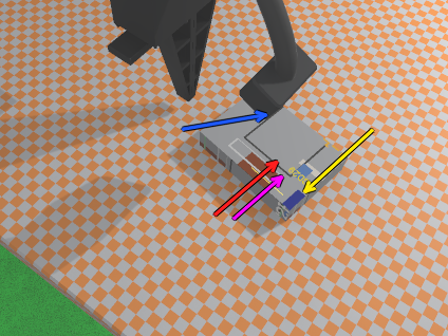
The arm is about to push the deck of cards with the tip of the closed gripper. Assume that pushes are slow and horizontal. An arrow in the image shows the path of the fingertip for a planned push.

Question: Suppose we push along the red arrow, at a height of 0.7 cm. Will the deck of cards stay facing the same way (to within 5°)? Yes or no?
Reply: No
